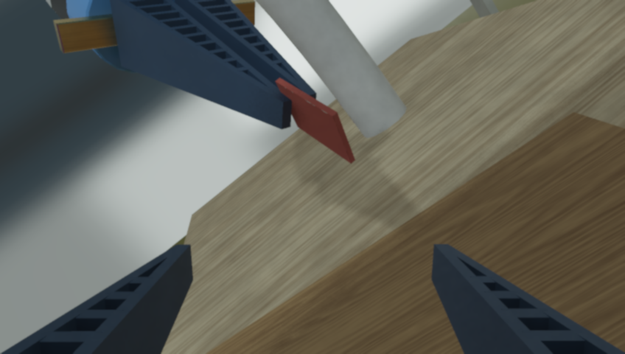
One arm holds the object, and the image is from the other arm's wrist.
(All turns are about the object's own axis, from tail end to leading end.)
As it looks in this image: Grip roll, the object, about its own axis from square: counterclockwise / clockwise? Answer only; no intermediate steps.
counterclockwise

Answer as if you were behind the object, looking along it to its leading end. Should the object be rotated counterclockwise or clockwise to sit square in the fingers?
counterclockwise

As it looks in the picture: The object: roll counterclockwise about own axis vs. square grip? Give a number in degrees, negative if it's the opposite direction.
27.5

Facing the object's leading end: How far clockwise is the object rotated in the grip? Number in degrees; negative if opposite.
-27.5
